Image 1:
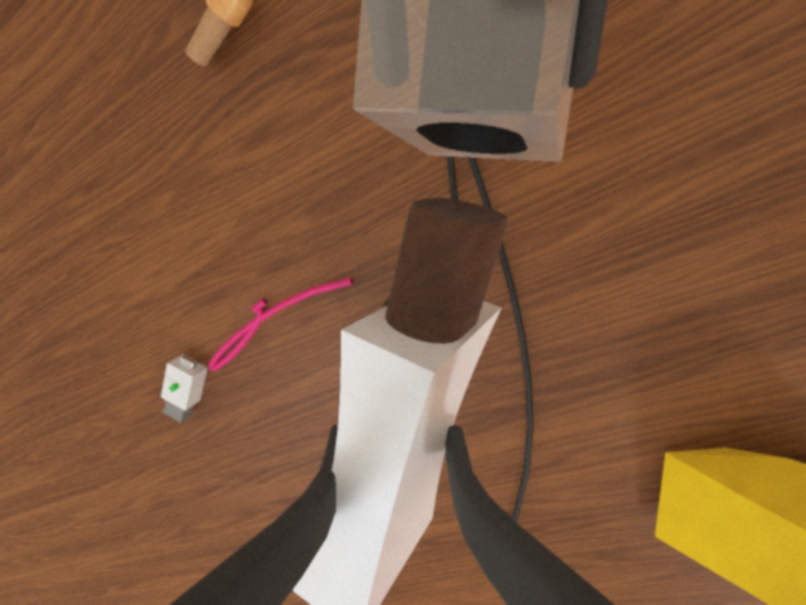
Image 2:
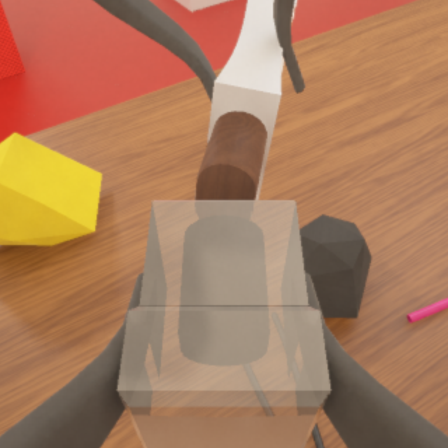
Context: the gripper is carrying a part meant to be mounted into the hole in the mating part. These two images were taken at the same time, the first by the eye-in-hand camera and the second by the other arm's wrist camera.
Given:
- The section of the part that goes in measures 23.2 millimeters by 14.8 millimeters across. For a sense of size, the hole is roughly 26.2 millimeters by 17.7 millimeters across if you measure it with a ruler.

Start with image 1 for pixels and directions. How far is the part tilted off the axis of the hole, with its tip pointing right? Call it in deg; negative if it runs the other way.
8
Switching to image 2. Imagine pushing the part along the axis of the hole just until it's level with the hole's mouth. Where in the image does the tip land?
(224,242)
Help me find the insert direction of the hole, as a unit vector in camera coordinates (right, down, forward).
[0.00, 0.71, -0.70]
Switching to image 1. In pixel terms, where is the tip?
(461,209)
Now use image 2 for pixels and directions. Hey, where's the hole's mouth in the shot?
(223,248)
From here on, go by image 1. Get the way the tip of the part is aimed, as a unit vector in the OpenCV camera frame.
[0.21, -0.90, -0.38]
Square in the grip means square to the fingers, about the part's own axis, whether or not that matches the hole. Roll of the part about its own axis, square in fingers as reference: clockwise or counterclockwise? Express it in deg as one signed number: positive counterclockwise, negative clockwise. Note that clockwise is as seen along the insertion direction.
28
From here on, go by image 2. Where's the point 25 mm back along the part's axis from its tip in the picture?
(240,137)
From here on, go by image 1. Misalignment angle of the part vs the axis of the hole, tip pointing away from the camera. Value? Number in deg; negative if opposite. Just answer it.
-12
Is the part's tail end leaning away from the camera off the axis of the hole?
yes
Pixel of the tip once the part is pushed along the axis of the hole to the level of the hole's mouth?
(470,137)
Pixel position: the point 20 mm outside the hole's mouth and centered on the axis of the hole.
(459,254)
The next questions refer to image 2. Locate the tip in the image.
(224,199)
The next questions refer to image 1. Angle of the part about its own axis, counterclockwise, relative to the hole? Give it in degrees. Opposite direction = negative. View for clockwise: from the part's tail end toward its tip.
6
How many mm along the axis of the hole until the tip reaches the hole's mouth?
12.1 mm
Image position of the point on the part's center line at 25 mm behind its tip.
(428,334)
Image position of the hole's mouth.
(473,140)
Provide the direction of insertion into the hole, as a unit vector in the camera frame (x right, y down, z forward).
[0.10, -0.98, -0.17]
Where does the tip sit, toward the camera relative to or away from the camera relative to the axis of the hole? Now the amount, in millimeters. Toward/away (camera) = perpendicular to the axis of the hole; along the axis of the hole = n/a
2.2 mm toward
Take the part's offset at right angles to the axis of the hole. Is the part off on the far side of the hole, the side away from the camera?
No
